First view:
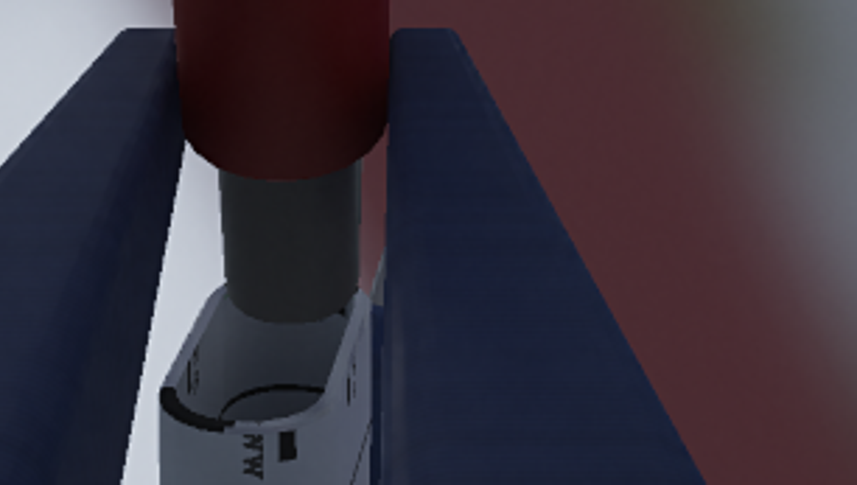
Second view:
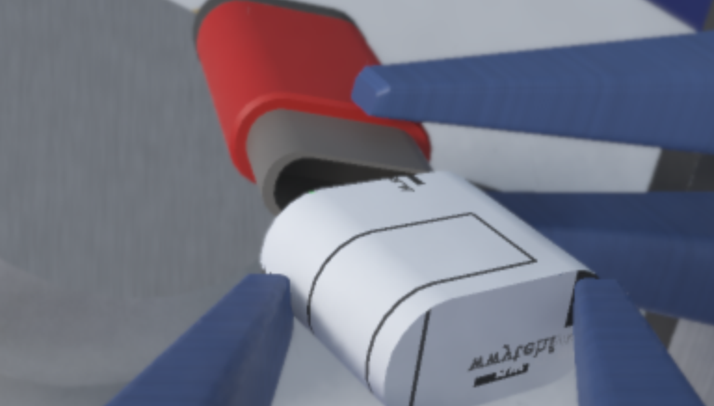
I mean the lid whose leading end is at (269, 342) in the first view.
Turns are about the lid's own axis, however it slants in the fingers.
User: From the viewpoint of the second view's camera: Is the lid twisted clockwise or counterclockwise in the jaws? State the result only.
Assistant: clockwise
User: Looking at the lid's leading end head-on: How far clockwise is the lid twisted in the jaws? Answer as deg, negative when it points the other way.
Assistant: -12
